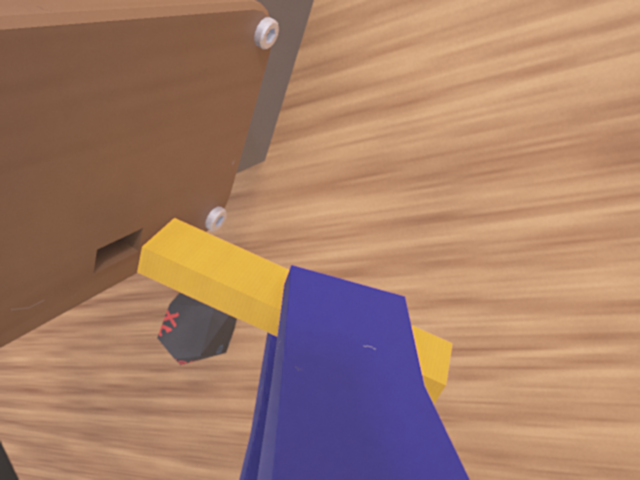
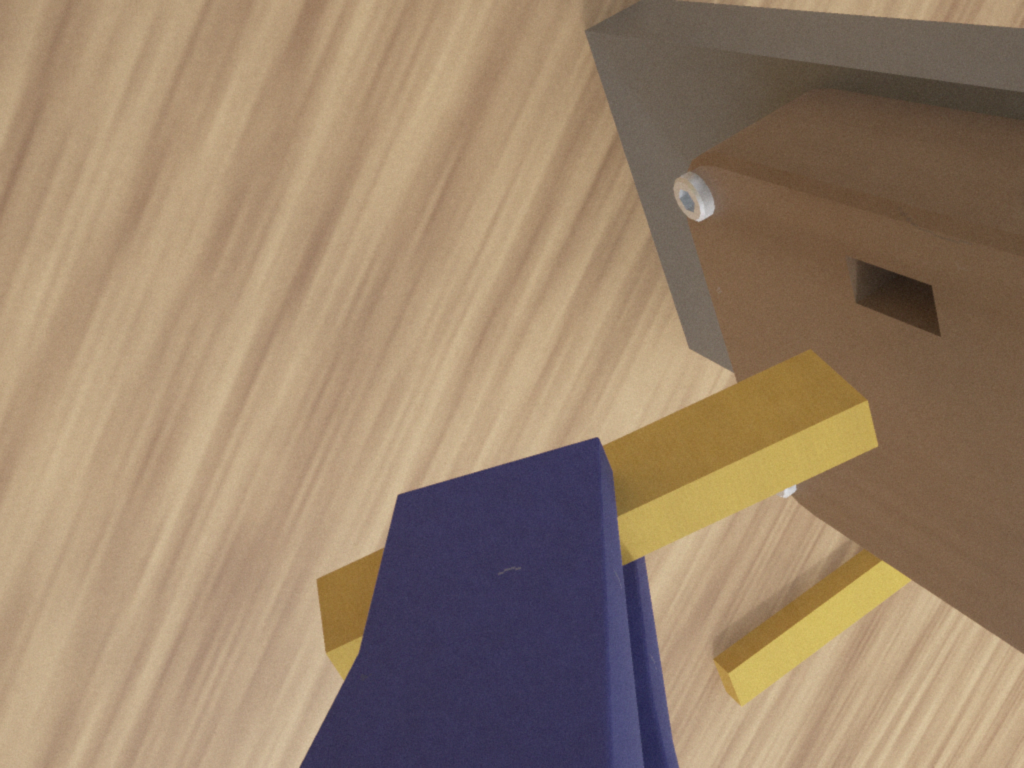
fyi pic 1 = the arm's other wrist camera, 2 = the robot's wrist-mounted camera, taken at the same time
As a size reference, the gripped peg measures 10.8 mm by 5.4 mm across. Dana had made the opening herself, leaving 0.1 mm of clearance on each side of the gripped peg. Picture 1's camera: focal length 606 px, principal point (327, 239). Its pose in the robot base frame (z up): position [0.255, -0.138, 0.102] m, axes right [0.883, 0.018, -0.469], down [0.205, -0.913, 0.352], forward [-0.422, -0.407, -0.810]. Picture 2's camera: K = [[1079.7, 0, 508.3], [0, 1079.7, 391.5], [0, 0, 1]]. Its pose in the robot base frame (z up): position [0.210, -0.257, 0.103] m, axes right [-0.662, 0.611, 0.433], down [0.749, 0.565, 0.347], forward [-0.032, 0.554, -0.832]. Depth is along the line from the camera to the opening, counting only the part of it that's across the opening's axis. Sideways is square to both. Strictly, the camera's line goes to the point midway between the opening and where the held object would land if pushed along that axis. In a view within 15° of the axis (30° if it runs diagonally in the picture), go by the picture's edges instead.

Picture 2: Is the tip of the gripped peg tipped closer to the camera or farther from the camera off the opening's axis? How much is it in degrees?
closer, 10°

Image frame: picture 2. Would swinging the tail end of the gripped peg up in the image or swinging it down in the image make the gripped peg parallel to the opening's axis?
down

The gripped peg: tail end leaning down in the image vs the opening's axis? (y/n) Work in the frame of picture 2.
no

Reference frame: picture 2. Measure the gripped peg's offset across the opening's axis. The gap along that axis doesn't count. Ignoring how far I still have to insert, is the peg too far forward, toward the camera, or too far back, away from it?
It's too far back.

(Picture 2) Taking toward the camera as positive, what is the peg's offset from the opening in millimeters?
-4 mm

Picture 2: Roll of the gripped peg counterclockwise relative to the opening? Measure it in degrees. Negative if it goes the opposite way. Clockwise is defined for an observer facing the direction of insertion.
0

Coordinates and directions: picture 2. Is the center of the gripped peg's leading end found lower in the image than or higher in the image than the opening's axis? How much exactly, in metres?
lower, 0.005 m

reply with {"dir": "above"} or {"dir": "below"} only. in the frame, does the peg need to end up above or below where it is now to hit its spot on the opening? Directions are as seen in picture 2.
{"dir": "above"}
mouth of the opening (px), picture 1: (118, 250)
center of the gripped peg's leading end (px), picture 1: (156, 244)
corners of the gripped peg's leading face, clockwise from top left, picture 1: (142, 246), (174, 218), (169, 242), (137, 272)
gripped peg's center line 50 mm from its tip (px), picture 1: (426, 367)
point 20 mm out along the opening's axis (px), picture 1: (204, 309)
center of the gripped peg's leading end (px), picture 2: (843, 395)
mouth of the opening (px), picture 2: (891, 294)
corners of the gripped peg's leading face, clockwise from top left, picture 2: (810, 348), (867, 400), (878, 446), (821, 392)
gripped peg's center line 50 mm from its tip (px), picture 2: (361, 621)
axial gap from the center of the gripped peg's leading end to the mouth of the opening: 0.008 m
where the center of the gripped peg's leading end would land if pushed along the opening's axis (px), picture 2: (906, 353)
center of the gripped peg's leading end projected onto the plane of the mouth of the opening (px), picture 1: (122, 221)
